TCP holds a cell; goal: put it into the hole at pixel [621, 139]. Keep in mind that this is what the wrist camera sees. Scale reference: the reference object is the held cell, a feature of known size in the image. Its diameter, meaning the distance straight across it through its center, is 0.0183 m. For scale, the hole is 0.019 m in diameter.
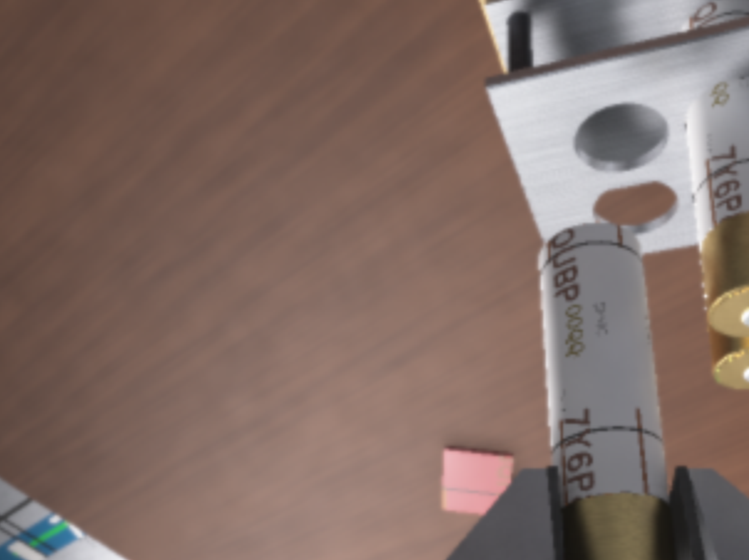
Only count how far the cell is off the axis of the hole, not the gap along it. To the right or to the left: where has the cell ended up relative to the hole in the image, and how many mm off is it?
To the left, 7.3 mm
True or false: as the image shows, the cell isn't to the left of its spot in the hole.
False
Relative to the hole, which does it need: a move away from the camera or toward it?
away
